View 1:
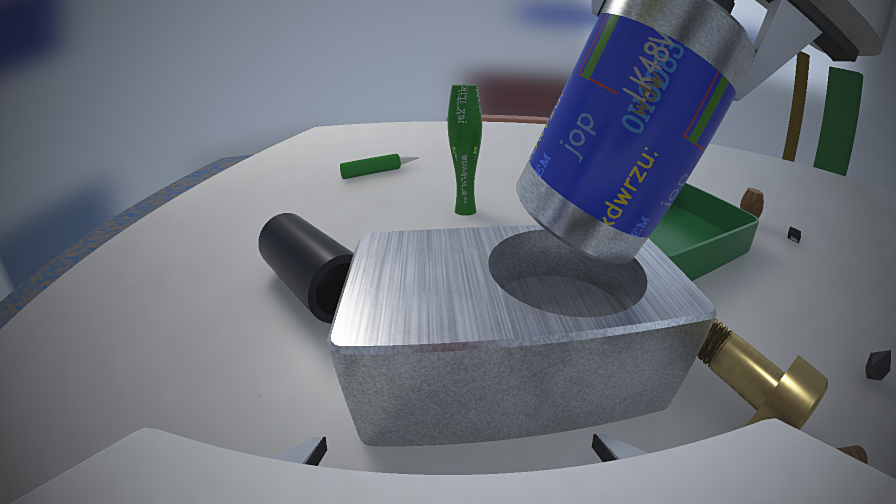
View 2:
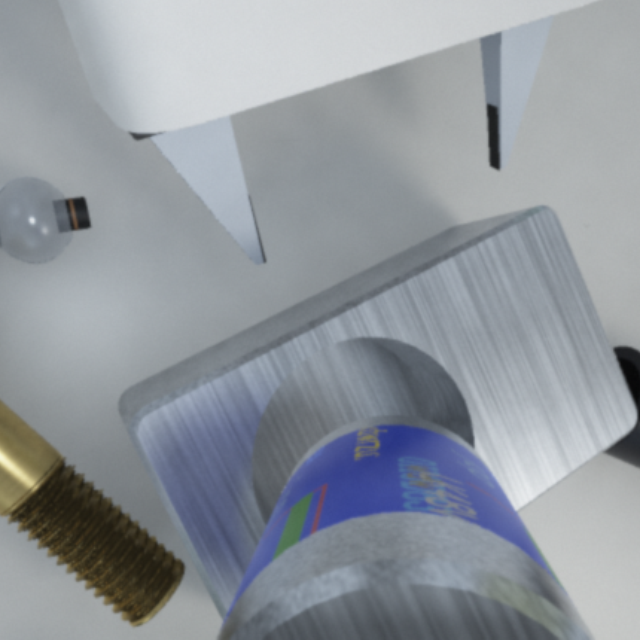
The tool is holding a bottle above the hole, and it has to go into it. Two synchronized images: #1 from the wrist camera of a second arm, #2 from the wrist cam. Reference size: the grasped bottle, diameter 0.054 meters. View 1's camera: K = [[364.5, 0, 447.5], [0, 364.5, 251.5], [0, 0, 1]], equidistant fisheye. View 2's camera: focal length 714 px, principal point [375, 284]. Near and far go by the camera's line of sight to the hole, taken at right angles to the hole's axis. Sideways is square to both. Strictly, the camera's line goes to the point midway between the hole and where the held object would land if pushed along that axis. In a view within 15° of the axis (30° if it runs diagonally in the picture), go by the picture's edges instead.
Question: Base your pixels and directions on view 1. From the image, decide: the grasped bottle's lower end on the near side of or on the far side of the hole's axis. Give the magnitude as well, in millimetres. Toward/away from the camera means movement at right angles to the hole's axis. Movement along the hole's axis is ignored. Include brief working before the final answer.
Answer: View 1: leading end at [575, 220], hole at [569, 265]
View 2: leading end at [391, 528], hole at [370, 457]
Let g be the gap along the axis, d the offset away from view 1's camera, and s the offset to the right in view 1
s ≈ -0.3 mm
In view 1 it looks 17.4 mm out along the axis: 0.86 g + 0.5 d = 17.4
In view 2 it looks 12.7 mm across the axis (down is positive): 0.88 d + 0.48 s = 12.7
Solving: g = 11.7 mm, d = 14.6 mm
Final answer: far side, 14.6 mm
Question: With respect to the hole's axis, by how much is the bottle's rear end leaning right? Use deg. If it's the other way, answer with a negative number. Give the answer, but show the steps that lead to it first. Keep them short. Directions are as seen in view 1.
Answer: Leading end at [575, 220]
50 mm back along its center line: [640, 107]
If it were straight, that would be at [588, 89]
The difference has a component of 54.2 px right
At about 2.82 px/mm, that's 54.2 / 2.82 = 19.2 mm
Its rear end leans asin(19.2 / 50) = 23° that way, so its leading end points left
Final answer: +23
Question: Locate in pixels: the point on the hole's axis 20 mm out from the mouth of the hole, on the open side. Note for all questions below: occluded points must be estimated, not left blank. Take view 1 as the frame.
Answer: [576, 215]
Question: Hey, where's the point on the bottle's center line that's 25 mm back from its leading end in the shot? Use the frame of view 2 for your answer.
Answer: [394, 571]
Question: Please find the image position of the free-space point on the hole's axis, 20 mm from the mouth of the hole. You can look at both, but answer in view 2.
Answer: [404, 473]
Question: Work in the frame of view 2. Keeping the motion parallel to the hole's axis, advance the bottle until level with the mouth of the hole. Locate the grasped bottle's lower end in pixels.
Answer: [372, 515]
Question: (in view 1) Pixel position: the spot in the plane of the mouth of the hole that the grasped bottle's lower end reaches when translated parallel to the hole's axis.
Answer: [571, 247]
